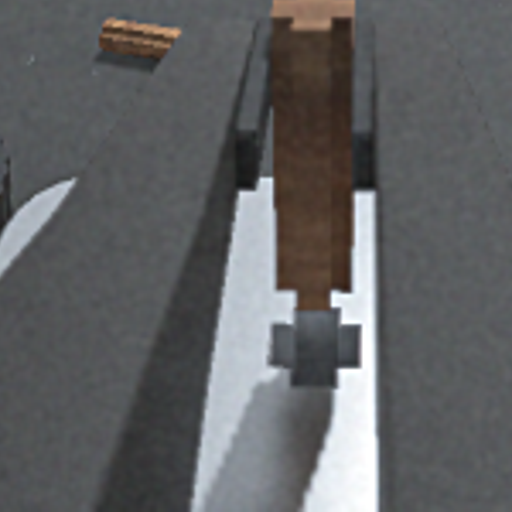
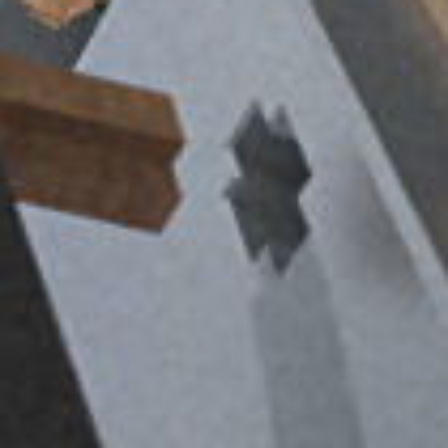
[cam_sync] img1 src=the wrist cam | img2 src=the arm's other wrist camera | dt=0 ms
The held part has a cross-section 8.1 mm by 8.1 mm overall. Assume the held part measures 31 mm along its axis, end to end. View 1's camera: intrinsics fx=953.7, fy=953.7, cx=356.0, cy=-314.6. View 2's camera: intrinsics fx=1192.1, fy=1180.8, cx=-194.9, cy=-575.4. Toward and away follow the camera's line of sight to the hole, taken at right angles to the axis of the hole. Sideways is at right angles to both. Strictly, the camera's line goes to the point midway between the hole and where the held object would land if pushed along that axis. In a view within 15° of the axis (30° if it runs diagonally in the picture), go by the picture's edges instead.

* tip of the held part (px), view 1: (315, 278)
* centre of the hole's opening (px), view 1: (314, 345)
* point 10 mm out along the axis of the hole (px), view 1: (314, 263)
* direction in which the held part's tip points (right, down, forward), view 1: [0.00, 0.98, 0.19]
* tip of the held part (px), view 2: (154, 159)
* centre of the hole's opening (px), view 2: (264, 186)
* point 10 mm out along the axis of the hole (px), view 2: (129, 153)
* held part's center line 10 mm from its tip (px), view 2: (16, 126)
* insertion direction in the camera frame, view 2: [0.95, 0.30, 0.11]
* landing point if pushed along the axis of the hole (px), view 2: (264, 186)
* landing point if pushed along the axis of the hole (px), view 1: (315, 345)
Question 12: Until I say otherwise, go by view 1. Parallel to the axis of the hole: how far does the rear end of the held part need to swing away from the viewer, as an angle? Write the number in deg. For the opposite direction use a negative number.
0.0
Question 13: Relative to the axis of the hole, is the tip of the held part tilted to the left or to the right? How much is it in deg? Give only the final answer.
right, 0.2°
